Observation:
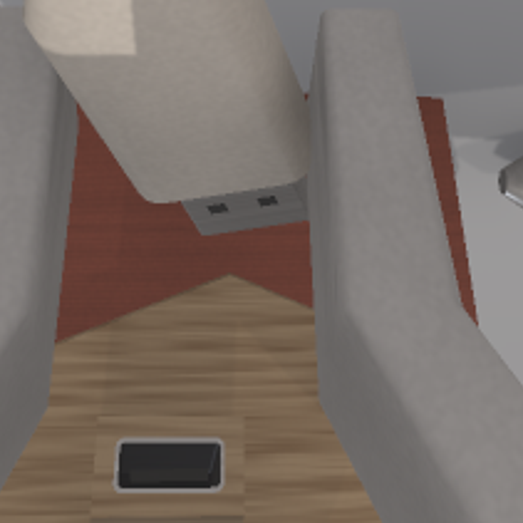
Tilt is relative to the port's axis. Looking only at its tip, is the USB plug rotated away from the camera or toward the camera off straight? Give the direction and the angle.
Away from the camera, 5°

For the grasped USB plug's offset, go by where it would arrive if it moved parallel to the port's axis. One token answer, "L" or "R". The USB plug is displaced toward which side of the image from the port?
R

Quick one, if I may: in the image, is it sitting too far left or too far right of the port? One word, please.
right

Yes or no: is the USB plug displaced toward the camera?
No

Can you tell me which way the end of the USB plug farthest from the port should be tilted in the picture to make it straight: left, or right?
Right

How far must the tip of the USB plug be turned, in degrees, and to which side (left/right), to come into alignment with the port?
20 degrees, left

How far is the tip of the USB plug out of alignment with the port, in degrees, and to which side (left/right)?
20 degrees, right
